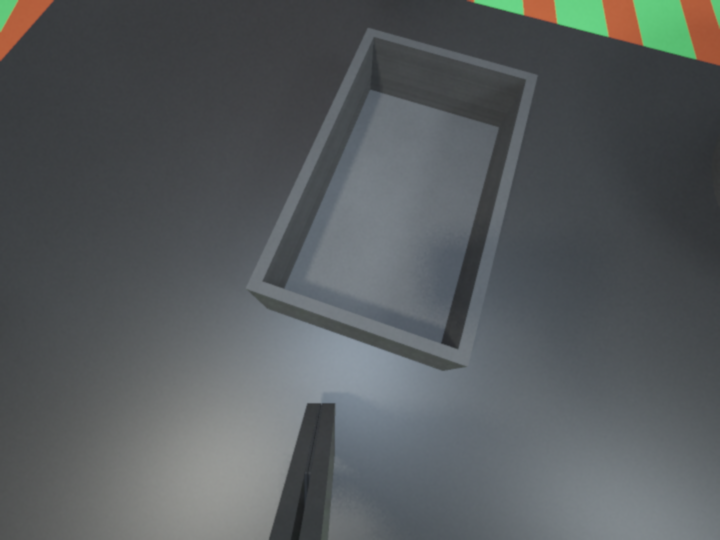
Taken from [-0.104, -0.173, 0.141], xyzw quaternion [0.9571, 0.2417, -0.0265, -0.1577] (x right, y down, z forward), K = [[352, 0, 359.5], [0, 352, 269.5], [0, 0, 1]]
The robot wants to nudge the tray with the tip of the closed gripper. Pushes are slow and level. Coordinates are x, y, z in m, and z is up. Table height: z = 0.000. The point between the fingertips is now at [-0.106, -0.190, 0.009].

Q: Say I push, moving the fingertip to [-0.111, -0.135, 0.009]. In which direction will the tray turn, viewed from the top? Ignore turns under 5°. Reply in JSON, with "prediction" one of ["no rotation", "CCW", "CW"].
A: {"prediction": "no rotation"}
